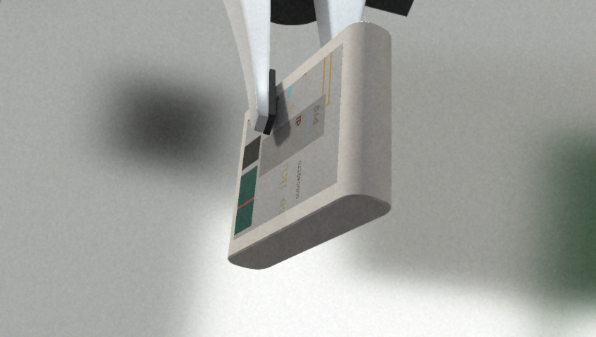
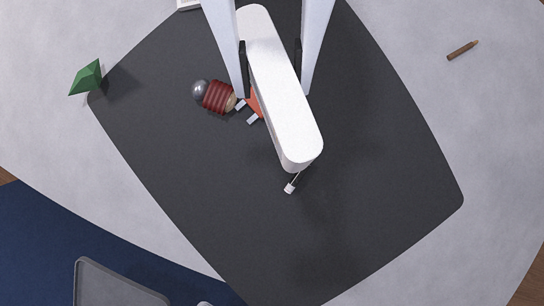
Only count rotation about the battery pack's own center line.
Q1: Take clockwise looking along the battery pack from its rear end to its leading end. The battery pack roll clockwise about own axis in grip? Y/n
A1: no
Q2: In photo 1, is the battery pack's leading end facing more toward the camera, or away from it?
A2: toward
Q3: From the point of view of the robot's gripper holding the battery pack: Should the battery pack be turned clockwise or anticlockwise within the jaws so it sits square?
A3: clockwise
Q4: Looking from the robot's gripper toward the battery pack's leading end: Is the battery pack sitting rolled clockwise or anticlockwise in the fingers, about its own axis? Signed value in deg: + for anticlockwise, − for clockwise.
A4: +18
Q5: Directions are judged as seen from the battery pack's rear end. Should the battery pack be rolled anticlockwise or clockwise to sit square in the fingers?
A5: clockwise
